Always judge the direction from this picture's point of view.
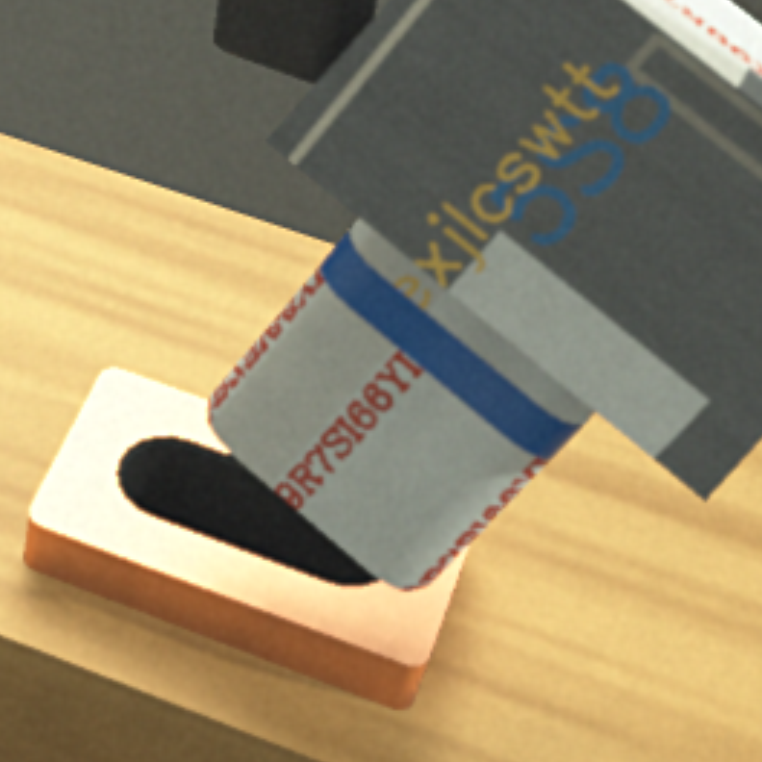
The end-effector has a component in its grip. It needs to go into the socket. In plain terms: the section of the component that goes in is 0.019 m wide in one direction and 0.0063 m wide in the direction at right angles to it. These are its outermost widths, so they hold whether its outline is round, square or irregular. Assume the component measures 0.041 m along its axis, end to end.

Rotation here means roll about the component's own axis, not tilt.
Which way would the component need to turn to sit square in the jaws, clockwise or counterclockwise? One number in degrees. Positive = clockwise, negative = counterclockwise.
+6.3
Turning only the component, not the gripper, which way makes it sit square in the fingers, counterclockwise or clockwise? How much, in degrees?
6.3° clockwise
